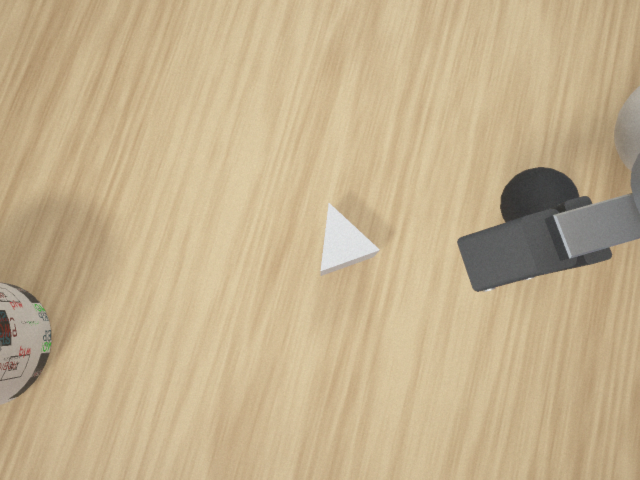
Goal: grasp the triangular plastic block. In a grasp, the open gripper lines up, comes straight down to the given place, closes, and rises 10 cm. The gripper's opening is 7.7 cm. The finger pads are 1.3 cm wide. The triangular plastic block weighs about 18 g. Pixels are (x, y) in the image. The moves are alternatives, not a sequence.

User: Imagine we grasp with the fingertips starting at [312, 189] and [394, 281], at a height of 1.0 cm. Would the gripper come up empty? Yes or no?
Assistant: No

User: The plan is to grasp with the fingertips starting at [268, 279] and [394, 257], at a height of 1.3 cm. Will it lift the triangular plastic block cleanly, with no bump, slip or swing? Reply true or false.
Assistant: true

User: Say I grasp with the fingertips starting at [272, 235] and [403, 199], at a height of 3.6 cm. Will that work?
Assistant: No.

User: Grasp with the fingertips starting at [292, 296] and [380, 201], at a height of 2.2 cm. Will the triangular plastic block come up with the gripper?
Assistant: Yes.

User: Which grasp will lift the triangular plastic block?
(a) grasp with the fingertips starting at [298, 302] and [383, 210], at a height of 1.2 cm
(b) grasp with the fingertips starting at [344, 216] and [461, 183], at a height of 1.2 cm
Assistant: (a)

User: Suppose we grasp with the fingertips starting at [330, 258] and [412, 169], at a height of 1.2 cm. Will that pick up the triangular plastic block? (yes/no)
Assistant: no

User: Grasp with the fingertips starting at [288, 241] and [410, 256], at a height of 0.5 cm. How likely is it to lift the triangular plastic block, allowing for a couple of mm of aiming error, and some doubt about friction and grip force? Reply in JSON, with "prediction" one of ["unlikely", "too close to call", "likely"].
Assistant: {"prediction": "likely"}
